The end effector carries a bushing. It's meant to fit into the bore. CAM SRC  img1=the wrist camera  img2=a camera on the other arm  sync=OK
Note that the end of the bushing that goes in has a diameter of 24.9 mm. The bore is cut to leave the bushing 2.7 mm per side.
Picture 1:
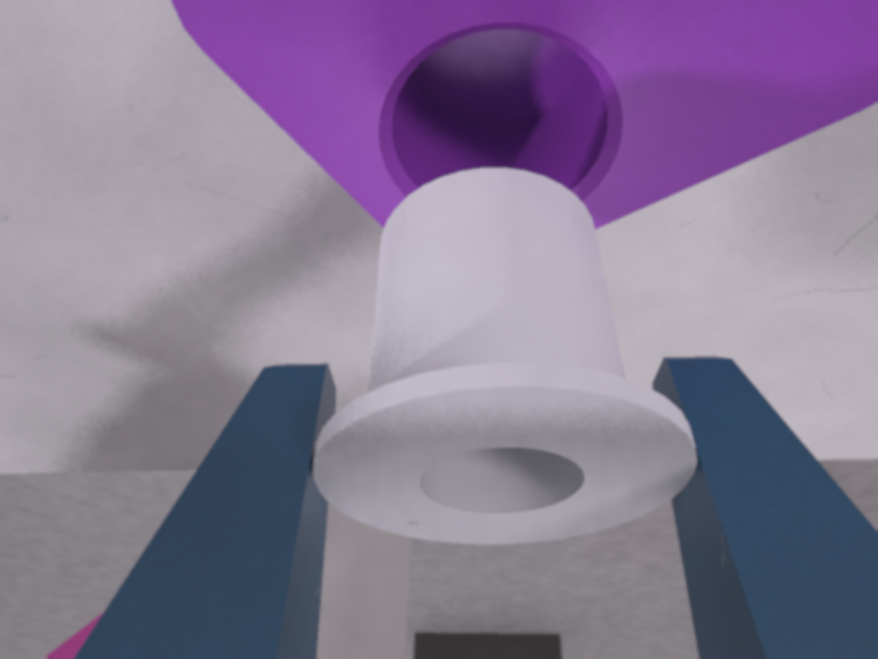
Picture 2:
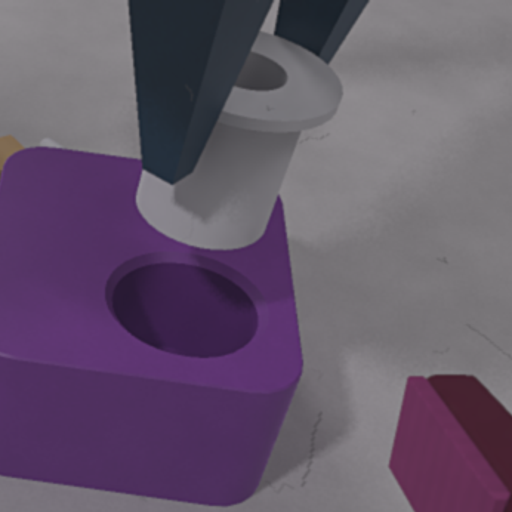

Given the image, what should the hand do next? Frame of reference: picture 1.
Tilt the bushing's rear end 2° toward the camera, pivoting on its leading end. Then slide it straight in.

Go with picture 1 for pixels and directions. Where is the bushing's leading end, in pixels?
(487, 252)

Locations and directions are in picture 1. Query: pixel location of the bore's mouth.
(498, 142)

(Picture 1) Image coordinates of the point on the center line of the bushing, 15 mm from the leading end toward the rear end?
(493, 360)

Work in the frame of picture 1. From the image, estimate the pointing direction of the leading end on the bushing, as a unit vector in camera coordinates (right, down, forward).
[0.00, -0.80, 0.59]

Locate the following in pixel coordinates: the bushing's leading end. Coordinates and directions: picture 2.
(201, 209)

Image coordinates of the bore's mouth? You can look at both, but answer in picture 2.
(186, 301)

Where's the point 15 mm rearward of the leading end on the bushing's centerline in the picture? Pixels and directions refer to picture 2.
(223, 138)

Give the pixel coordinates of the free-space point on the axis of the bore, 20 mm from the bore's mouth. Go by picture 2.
(208, 220)

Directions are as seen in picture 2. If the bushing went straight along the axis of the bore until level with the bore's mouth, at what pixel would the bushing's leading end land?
(177, 303)

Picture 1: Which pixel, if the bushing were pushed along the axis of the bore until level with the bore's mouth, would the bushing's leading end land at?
(485, 135)

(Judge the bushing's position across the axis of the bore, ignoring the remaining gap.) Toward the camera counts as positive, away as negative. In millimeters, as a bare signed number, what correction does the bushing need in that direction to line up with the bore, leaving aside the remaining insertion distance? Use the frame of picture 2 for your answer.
-1.3

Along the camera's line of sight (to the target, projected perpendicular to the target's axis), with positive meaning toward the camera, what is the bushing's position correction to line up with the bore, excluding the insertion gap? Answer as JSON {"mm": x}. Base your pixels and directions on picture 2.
{"mm": -1.3}

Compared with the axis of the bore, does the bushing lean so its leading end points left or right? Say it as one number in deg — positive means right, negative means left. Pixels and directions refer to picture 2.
-3

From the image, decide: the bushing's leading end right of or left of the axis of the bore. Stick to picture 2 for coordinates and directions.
Left
